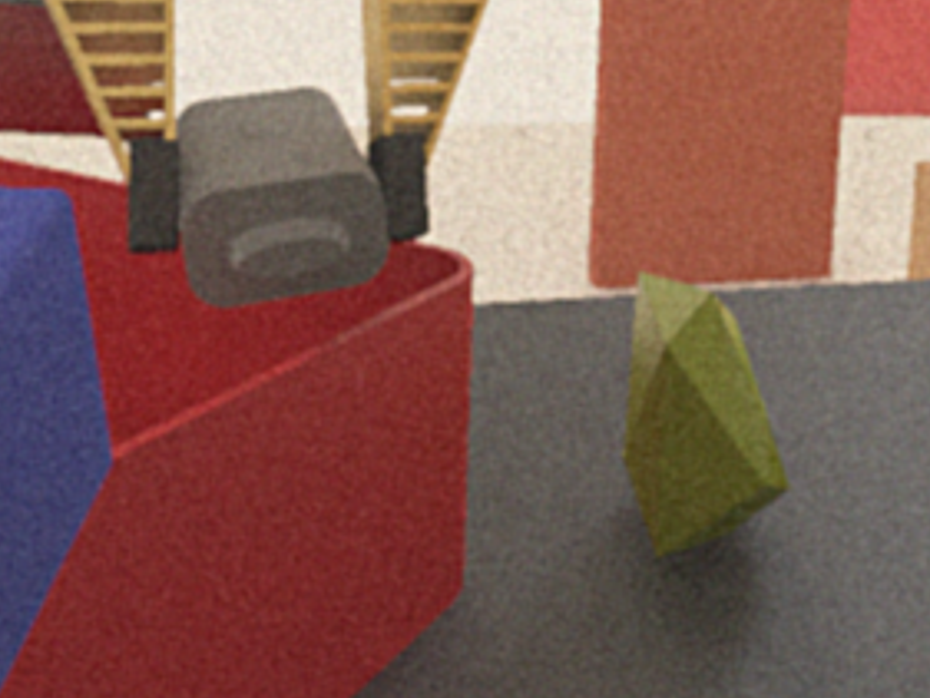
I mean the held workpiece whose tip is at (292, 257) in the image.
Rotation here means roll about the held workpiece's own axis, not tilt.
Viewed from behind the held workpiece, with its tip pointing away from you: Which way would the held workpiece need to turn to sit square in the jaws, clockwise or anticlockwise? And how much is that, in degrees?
7° anticlockwise

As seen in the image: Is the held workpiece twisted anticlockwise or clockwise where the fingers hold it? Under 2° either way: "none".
Anticlockwise

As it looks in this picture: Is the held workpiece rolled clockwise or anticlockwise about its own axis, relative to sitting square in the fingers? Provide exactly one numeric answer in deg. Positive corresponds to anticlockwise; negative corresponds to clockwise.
7

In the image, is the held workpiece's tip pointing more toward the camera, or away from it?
Toward

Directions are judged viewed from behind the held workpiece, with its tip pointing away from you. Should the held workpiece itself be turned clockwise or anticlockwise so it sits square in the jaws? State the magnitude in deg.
7° anticlockwise
